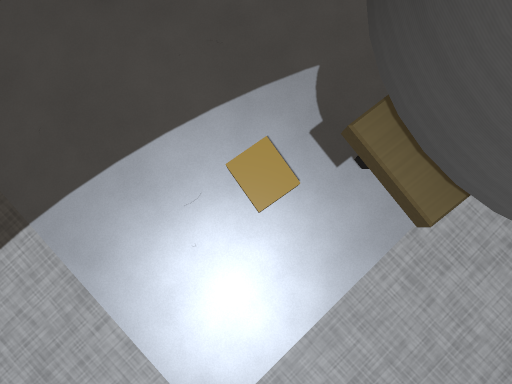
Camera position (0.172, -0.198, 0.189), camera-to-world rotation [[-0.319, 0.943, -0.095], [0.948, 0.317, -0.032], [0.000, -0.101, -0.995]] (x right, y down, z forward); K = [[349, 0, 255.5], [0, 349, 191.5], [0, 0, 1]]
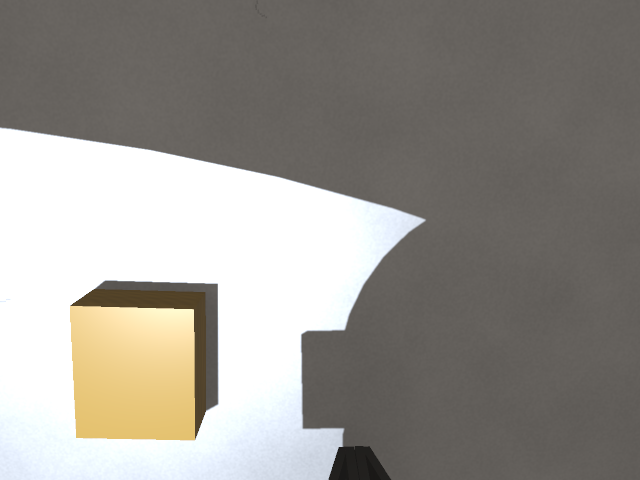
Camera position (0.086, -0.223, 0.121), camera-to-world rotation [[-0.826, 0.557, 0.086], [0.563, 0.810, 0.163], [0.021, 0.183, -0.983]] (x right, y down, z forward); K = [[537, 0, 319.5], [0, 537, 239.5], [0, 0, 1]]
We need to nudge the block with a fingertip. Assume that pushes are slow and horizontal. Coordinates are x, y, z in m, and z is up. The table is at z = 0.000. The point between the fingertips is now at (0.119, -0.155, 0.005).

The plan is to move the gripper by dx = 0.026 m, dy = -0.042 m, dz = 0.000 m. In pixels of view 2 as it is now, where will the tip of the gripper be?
(161, 381)

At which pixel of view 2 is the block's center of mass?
(143, 362)

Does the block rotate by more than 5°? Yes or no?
Yes
